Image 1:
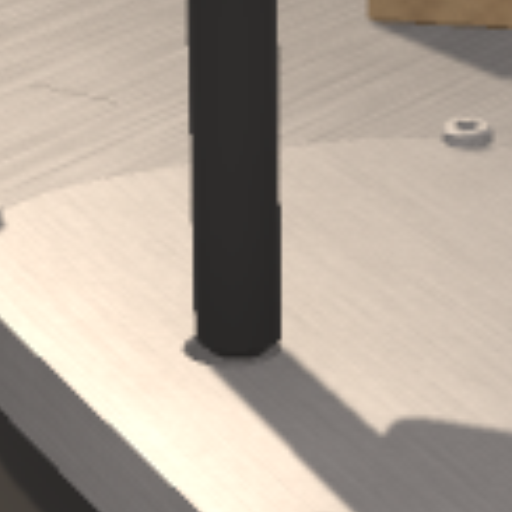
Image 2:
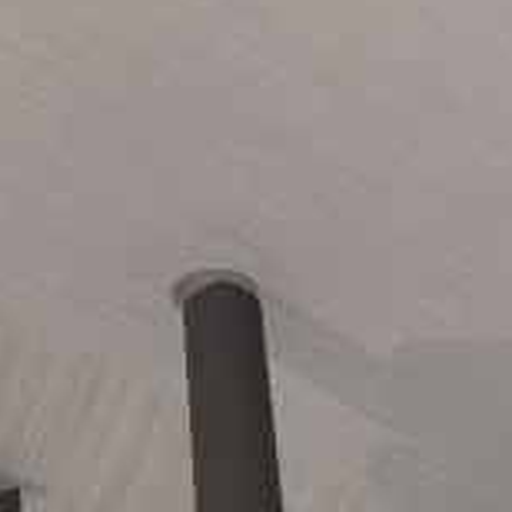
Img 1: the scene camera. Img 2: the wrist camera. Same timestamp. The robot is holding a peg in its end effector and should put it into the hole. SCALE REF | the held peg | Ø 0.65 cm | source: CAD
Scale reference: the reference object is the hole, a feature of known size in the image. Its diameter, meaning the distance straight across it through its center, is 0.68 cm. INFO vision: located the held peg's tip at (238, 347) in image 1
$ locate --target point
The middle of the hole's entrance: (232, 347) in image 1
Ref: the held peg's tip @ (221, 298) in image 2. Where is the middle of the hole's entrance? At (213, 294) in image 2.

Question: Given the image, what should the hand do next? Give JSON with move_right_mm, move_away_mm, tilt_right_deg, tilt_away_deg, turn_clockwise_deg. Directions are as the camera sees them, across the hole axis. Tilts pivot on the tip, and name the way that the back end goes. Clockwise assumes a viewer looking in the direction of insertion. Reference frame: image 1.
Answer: {"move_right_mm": -0.5, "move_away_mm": 0.4, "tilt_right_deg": 0, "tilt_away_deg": 0, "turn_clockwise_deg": 0}
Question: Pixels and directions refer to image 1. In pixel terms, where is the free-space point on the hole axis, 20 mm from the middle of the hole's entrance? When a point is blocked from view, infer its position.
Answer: (227, 92)
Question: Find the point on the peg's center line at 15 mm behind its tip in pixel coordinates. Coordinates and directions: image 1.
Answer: (235, 157)
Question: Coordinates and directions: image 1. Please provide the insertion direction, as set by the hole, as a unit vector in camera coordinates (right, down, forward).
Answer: [0.02, 0.94, 0.33]
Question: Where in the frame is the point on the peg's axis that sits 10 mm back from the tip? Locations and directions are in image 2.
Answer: (231, 413)
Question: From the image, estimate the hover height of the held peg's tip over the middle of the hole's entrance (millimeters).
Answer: 0.2 mm
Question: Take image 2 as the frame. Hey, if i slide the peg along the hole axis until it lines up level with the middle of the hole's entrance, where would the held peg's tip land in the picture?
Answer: (221, 296)
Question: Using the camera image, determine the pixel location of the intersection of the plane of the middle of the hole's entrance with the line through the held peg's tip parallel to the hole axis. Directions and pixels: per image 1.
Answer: (238, 349)
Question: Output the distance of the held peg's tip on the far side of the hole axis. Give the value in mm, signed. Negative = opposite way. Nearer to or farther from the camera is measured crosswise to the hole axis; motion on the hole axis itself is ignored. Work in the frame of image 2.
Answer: 0.3
